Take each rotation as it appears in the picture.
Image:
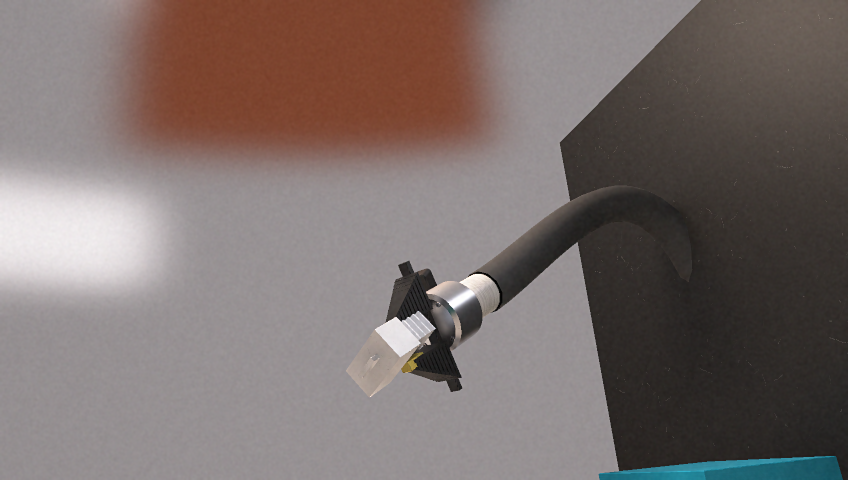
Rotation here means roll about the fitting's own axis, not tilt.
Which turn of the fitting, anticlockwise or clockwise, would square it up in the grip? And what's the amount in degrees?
clockwise, 28°
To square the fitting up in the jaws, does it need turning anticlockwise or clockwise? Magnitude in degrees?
clockwise, 28°
